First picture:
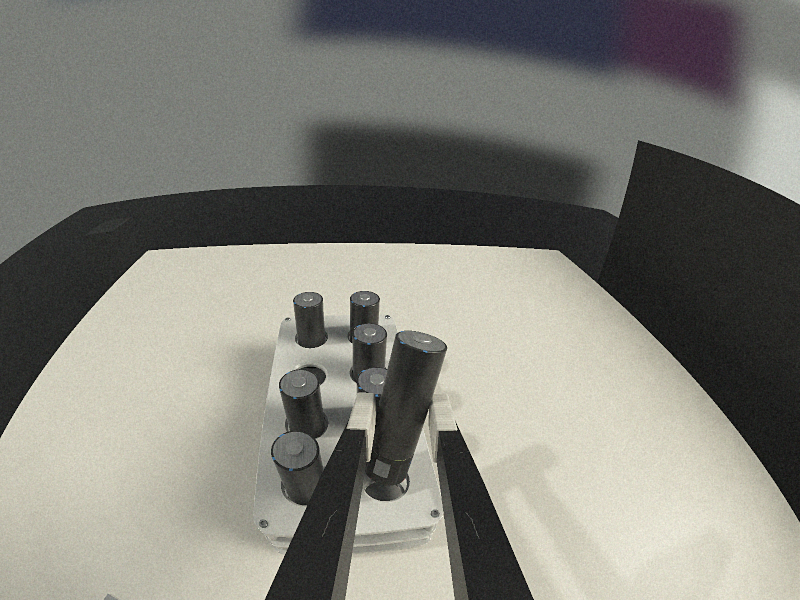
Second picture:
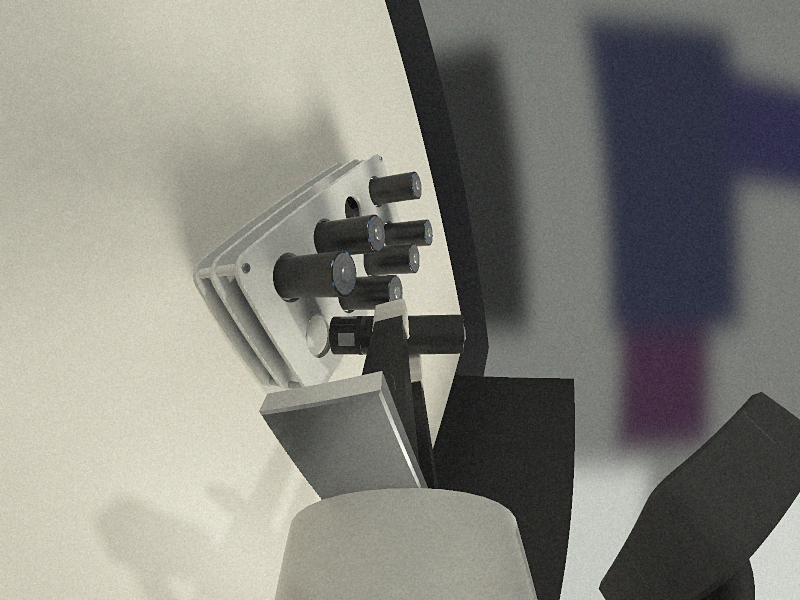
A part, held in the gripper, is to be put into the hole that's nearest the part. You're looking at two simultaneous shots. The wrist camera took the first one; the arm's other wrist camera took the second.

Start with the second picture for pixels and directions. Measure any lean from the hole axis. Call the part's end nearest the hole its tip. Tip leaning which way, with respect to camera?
Toward the camera.
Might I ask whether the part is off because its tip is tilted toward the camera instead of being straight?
Yes
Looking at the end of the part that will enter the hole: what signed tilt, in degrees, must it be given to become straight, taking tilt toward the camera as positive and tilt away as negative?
-19.1°
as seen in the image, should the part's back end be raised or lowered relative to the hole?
it should be lowered.
